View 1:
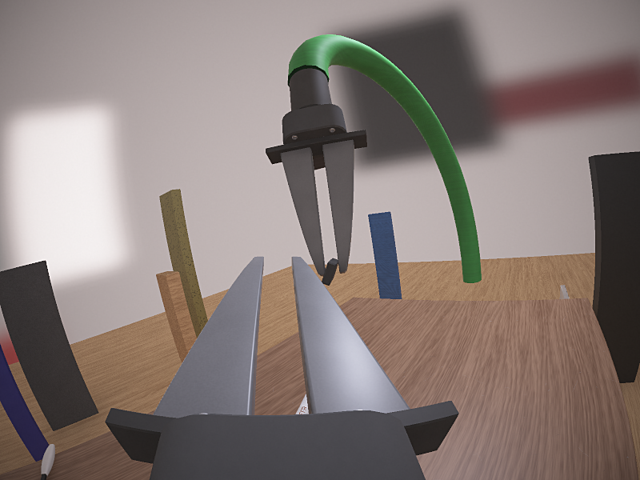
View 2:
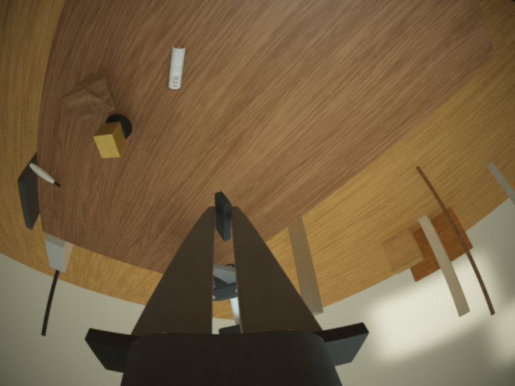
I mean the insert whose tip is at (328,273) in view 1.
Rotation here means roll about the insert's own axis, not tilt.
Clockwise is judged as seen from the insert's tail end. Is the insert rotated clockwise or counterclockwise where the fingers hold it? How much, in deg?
27 degrees counterclockwise
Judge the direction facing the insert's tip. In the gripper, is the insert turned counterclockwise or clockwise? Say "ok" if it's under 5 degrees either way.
Clockwise
